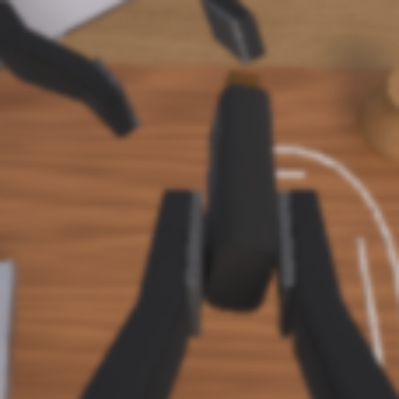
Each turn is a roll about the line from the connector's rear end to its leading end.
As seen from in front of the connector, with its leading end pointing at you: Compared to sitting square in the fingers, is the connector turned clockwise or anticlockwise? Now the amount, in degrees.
12 deg anticlockwise
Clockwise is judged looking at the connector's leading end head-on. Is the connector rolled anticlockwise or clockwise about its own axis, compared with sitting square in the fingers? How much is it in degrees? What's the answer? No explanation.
12 deg anticlockwise
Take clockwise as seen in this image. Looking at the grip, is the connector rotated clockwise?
yes
